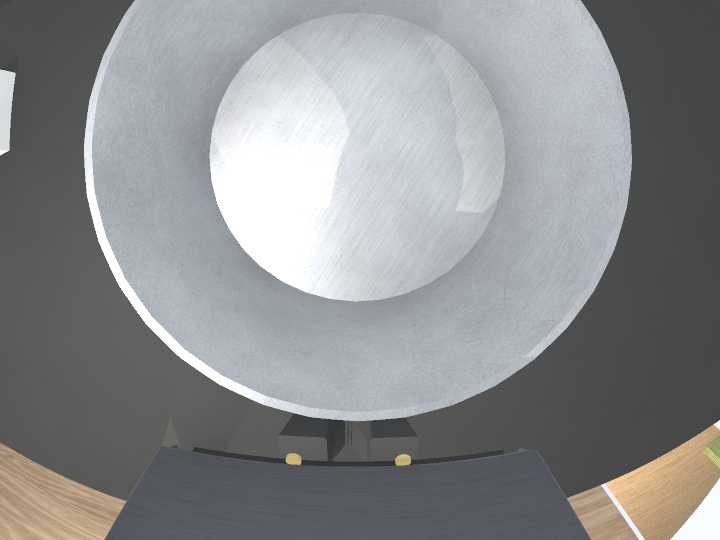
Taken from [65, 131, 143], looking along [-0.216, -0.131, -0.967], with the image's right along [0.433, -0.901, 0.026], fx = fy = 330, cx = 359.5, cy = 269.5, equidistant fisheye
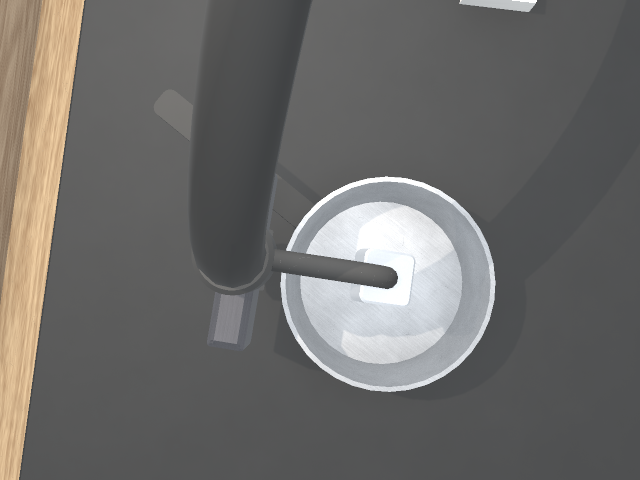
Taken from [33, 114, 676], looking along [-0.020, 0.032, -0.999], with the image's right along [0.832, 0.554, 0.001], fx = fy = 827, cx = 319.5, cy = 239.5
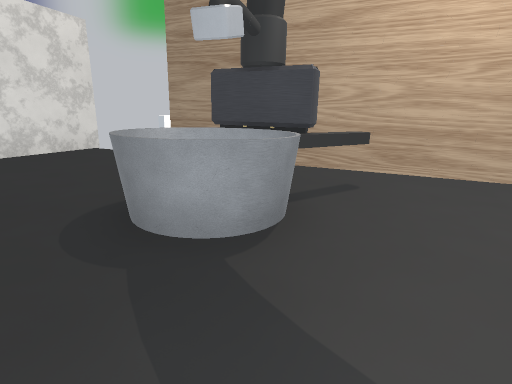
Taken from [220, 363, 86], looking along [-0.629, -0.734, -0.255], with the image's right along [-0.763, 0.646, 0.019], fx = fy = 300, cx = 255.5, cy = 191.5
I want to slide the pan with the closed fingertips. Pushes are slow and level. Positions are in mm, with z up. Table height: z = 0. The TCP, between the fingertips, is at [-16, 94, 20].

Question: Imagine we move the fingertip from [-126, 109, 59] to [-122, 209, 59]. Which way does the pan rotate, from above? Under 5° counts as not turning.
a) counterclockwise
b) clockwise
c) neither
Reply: b
